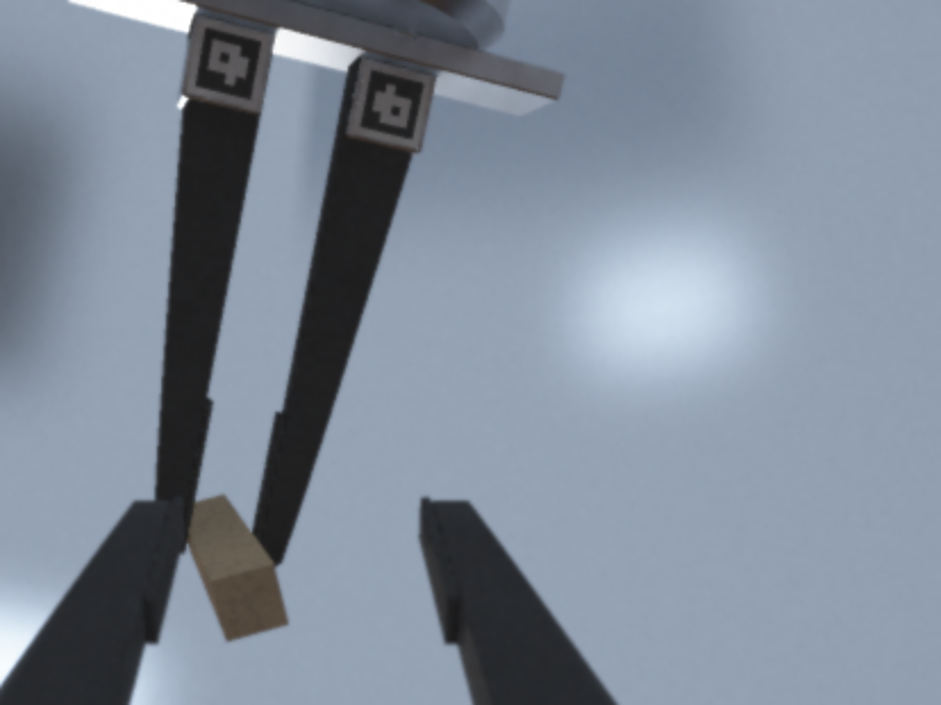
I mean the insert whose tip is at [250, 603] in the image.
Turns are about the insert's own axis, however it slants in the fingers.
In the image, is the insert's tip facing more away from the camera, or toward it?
Toward
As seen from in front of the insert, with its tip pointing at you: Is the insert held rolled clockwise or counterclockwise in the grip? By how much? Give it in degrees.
Counterclockwise, 25°
